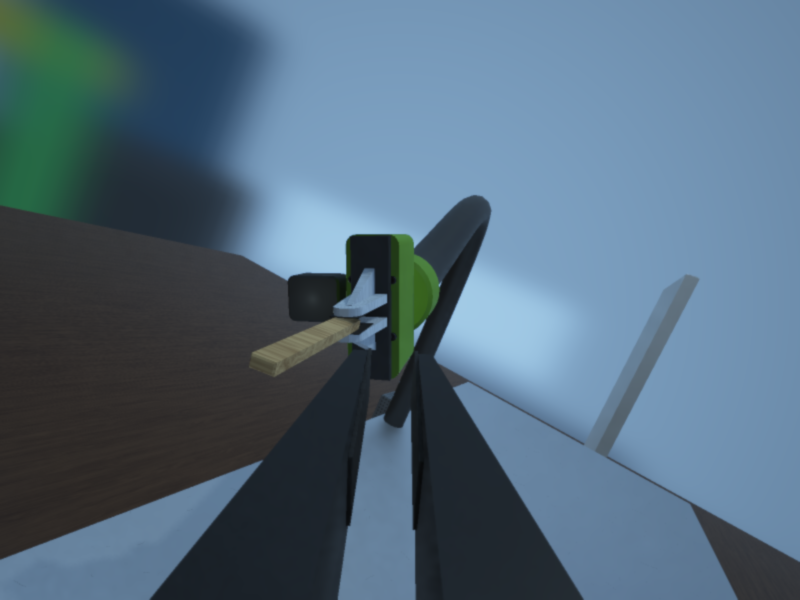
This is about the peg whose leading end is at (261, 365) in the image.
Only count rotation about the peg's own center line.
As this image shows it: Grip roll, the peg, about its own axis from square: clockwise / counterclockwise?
Clockwise

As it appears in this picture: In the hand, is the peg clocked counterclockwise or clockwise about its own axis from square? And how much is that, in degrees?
Clockwise, 16 degrees

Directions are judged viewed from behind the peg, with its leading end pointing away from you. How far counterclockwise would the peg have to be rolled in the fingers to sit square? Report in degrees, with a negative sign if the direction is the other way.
-16

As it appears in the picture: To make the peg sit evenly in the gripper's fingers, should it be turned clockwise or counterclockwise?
Counterclockwise

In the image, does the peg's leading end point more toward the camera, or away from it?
Toward
